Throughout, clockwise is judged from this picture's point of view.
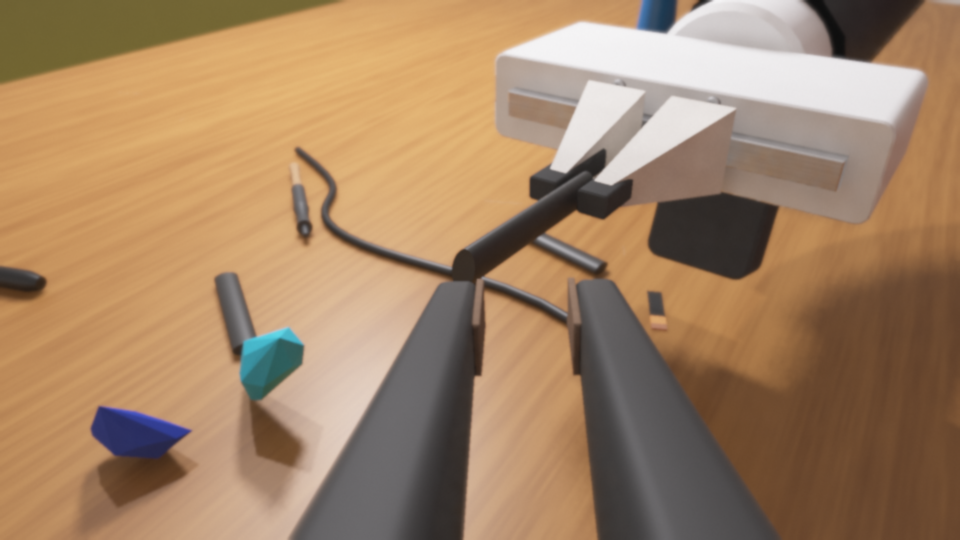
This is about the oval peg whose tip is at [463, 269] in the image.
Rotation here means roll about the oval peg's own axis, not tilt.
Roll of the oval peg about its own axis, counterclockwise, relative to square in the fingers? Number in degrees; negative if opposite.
-12
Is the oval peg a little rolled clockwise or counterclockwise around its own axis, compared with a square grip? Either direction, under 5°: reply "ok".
Clockwise
